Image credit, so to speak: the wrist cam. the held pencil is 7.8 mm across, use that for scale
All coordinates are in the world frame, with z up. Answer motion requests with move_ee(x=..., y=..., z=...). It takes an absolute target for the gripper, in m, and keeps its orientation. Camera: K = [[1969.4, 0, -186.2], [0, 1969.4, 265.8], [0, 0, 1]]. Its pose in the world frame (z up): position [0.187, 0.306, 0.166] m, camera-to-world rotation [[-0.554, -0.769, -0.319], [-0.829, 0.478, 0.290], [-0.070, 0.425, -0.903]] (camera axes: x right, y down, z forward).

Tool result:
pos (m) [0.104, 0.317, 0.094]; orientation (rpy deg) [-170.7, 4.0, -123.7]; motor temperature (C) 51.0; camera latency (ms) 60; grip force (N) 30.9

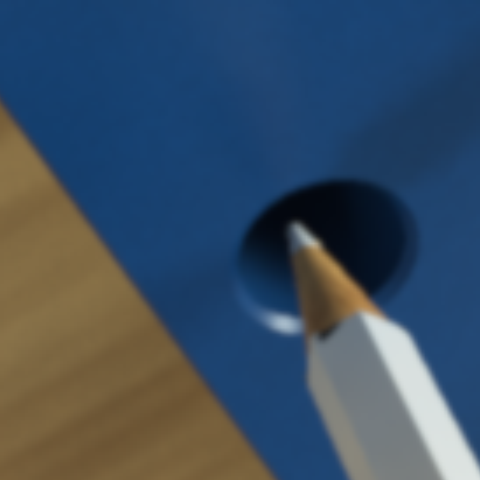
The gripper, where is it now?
[0.104, 0.317, 0.094]
